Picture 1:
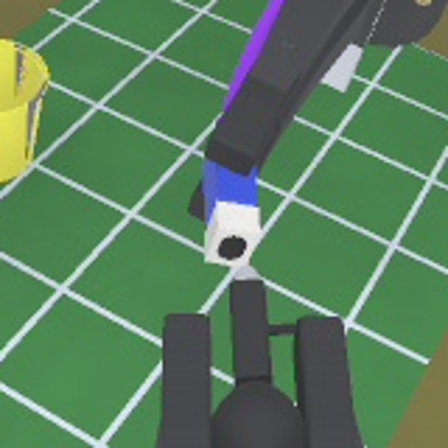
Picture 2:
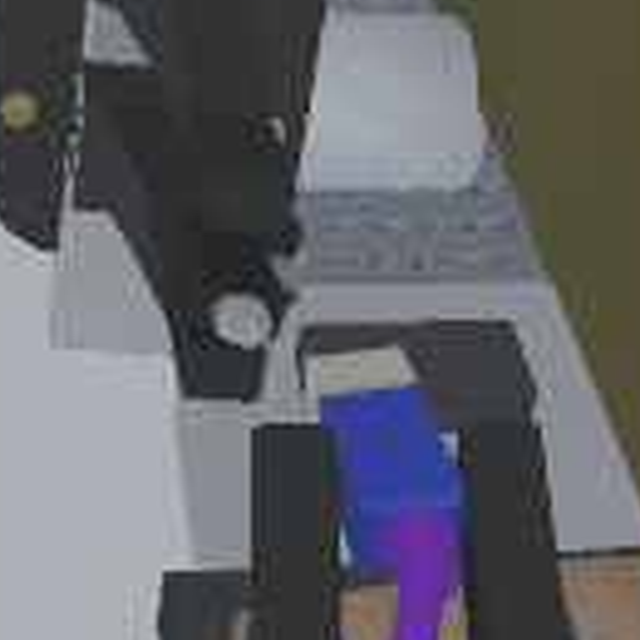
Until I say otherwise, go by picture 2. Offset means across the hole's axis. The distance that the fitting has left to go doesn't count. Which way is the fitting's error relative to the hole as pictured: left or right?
Left

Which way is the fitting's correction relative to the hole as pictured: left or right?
Right
